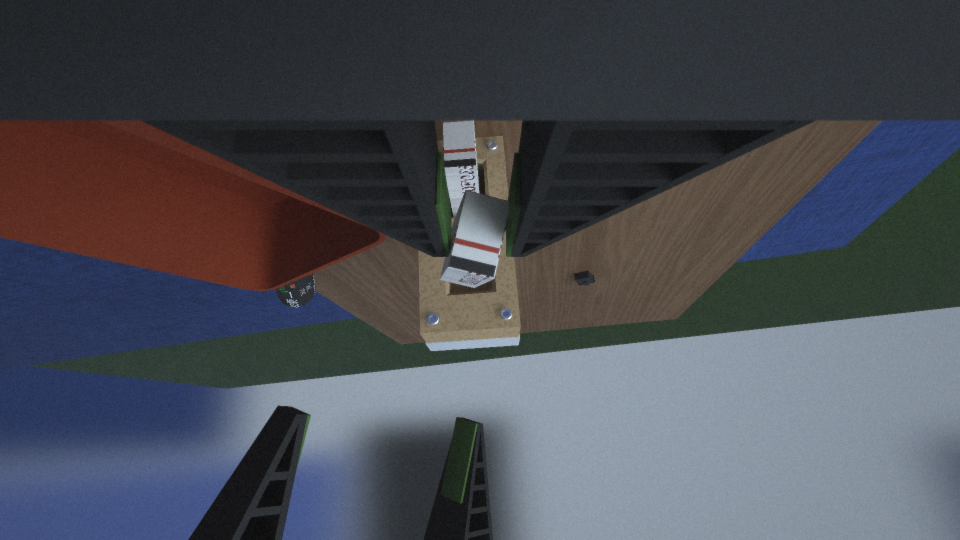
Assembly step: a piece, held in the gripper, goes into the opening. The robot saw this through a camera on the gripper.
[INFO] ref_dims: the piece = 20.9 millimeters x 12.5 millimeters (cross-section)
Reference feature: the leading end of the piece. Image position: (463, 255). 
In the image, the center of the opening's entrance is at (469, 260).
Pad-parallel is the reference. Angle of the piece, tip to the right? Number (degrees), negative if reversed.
-7
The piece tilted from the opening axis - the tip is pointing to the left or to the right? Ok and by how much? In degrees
Left, 7°
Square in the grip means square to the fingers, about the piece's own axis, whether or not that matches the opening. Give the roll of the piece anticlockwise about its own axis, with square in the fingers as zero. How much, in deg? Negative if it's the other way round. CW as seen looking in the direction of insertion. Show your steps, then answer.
Across its tip, its midline runs from (446, 251) to (480, 259)
Square in the fingers, that would run from (445, 254) to (481, 255)
So it's rolled about 13° clockwise
=> -13
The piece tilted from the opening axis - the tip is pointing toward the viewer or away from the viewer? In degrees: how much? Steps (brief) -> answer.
Tip at (463, 255)
30 mm back along its center line: (473, 242)
If it were straight, that would be at (456, 216)
The difference has a component of 26.4 px toward the viewer
At about 3.11 px/mm, that's 26.4 / 3.11 = 8.5 mm
Its back end leans asin(8.5 / 30) = 16° that way, so its tip points away from the viewer
=> Away, 16°
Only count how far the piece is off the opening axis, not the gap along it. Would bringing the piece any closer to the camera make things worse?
Yes
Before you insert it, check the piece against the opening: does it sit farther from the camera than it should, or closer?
Closer
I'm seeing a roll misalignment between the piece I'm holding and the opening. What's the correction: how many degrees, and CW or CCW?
16° CCW
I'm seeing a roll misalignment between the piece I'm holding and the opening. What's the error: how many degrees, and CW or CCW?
16° CW
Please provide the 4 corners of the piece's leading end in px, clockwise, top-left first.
(453, 222), (487, 231), (474, 288), (439, 279)
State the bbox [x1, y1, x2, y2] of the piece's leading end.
[439, 222, 487, 288]
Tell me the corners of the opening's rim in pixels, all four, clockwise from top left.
(446, 233), (488, 230), (492, 288), (449, 292)
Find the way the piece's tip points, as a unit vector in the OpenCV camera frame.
[-0.13, 0.08, 0.99]
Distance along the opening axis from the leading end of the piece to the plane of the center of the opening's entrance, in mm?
31.3 mm
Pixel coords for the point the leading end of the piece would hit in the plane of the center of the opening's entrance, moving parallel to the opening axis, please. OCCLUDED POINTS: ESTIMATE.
(469, 283)
